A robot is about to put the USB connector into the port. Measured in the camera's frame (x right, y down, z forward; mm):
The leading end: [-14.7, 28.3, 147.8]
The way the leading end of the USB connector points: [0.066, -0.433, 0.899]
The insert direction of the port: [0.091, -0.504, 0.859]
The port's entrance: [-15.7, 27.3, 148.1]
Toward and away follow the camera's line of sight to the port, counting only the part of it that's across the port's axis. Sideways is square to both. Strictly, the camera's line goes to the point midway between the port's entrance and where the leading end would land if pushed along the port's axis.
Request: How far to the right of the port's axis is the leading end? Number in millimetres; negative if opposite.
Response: 1.2
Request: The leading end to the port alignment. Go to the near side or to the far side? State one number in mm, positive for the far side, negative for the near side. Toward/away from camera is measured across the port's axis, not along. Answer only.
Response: -0.4
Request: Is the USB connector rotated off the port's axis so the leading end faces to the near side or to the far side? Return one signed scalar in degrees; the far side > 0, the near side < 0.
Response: 4.8
